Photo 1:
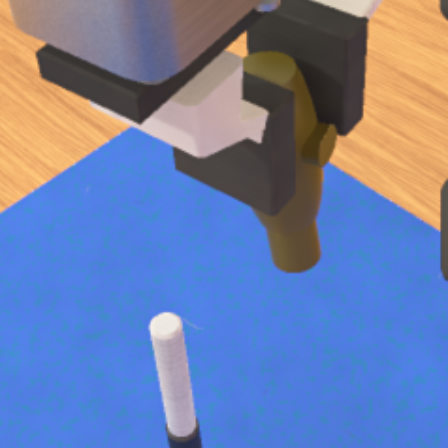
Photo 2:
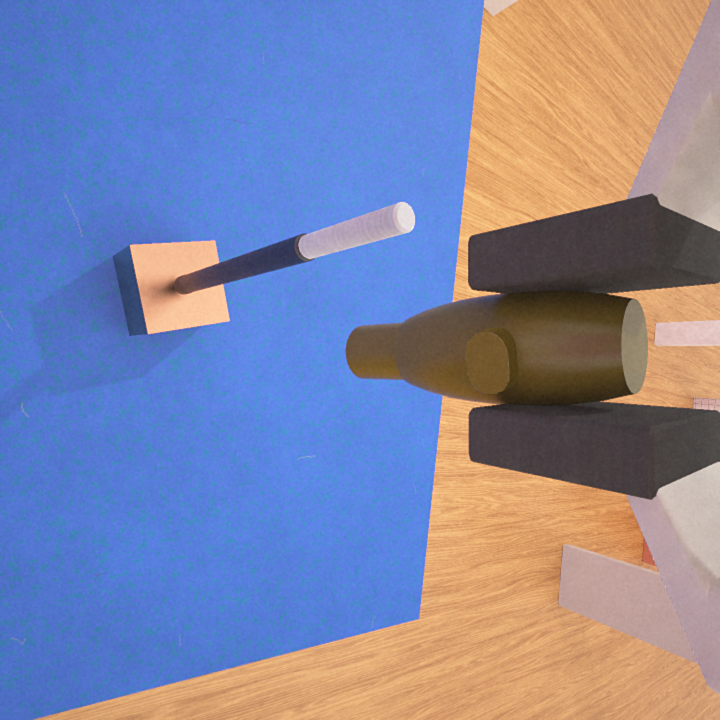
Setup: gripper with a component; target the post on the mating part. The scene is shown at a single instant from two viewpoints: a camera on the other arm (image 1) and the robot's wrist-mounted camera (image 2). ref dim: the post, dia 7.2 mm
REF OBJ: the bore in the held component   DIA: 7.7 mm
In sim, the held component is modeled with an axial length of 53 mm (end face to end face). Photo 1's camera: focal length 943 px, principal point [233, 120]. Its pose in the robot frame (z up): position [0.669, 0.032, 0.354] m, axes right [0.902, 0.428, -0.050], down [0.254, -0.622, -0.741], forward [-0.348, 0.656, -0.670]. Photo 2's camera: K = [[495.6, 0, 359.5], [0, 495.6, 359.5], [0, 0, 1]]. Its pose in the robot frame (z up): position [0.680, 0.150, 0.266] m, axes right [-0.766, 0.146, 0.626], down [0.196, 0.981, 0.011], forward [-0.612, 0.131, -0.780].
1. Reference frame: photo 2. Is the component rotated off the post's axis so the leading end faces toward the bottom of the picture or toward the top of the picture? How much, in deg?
Up, 1 deg
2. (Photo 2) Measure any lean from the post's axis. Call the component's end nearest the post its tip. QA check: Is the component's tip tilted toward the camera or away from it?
The tip is tilted 8° toward the camera.
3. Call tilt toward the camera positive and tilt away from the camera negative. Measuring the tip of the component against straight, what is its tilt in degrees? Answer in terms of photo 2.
+8°
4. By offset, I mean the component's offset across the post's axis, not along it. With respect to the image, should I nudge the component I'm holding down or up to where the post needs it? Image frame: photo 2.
up
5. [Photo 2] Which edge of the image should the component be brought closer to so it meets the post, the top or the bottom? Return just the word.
top
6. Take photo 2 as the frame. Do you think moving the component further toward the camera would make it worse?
Yes
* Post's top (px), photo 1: [165, 324]
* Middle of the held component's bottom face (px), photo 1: [296, 255]
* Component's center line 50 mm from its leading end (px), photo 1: [264, 83]
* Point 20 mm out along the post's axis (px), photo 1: [156, 266]
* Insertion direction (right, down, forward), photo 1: [0.05, 0.74, 0.67]
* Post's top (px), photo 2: [406, 216]
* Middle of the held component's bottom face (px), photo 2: [363, 352]
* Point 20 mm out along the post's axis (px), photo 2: [475, 195]
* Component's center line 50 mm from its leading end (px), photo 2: [612, 346]
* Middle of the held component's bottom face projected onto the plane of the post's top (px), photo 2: [360, 352]
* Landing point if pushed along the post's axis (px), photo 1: [296, 257]
